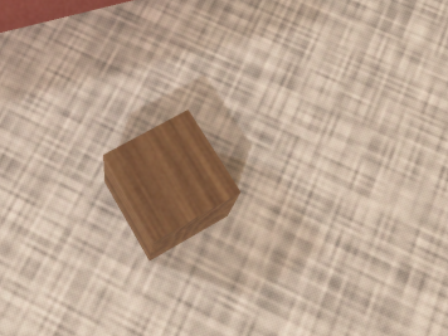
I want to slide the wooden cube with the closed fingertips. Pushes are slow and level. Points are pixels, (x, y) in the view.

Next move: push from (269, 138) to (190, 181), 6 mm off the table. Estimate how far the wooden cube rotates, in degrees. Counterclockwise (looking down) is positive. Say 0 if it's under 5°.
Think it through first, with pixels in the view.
In the view, it goes mostly left.
The center of mass is at (168, 186). Projected to the push's height, it's at (166, 194).
The push's line passes through the center of mass.
Pushing left, through the center of mass, slides it with almost no turn.
Answer: 0
